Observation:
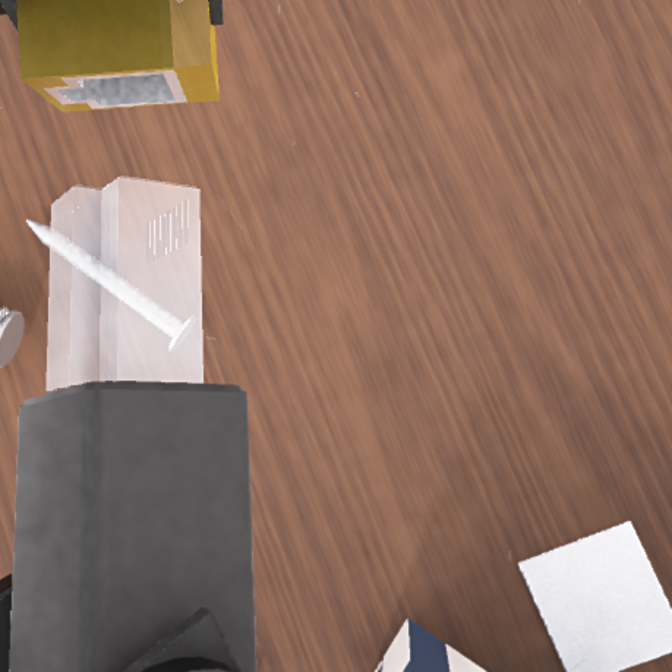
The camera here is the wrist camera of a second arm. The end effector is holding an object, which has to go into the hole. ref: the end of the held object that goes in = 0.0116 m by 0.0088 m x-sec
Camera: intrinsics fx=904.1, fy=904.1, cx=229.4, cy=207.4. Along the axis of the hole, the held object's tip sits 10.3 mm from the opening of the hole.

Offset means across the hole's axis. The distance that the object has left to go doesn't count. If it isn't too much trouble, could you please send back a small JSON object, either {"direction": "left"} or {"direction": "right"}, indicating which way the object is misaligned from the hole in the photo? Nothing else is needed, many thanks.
{"direction": "left"}
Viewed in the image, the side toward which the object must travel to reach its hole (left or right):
Right
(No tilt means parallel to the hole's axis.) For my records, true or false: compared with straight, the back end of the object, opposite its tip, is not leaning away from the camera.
True
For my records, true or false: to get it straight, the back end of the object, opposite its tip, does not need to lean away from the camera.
False
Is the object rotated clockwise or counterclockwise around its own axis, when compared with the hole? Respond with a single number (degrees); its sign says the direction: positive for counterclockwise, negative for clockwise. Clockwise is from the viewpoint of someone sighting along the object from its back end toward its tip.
-32
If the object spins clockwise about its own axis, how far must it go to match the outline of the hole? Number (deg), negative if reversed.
-32
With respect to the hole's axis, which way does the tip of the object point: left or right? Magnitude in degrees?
right, 4°
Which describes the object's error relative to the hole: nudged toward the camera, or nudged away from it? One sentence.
It's nudged toward the camera.
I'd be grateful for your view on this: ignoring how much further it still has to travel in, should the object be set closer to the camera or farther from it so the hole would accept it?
farther
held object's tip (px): [128, 201]
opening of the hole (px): [129, 90]
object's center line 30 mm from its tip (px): [127, 611]
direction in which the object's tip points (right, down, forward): [-0.03, -0.96, 0.29]
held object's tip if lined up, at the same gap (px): [137, 207]
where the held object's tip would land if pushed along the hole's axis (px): [120, 72]
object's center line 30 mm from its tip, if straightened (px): [152, 587]
